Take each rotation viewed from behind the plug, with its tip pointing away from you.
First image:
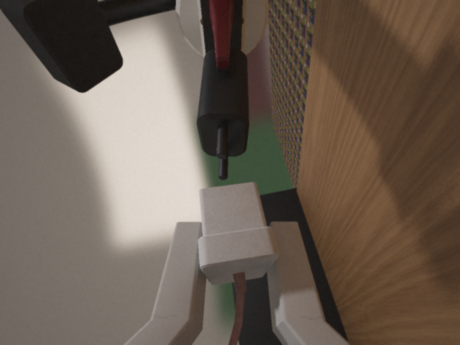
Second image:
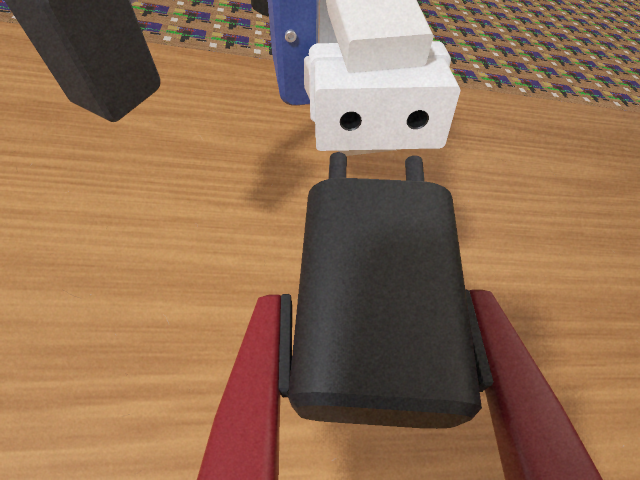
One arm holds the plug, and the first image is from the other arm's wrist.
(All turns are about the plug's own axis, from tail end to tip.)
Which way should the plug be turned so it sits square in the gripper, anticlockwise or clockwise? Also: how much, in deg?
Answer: 0 degrees

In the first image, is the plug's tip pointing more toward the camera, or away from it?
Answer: Toward

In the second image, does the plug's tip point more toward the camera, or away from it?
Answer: Away

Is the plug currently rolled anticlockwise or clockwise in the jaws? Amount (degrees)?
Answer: 0 degrees
